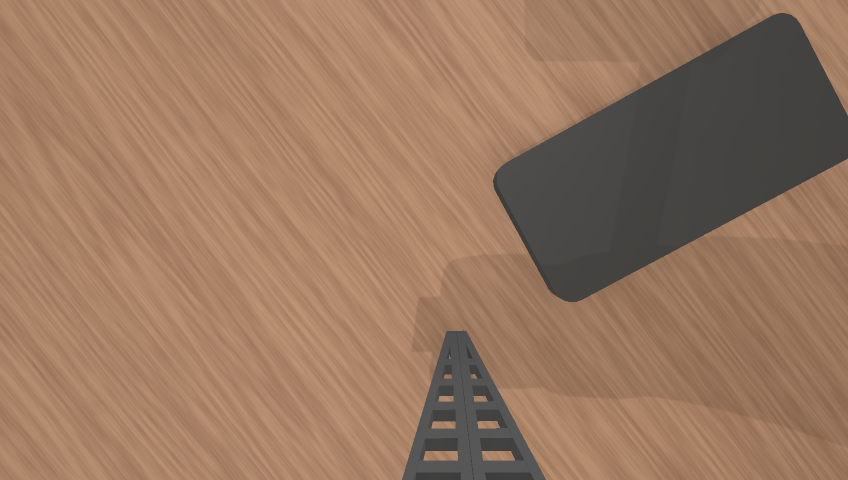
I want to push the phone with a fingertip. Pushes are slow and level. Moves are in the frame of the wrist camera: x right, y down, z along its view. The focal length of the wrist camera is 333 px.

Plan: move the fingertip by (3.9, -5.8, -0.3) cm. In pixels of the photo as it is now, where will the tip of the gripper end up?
(548, 201)

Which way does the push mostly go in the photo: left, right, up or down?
up

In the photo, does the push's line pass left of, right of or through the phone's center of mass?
Left of it

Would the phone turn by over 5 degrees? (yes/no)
yes

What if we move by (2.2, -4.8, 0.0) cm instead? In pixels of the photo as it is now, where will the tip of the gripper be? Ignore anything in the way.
(506, 225)
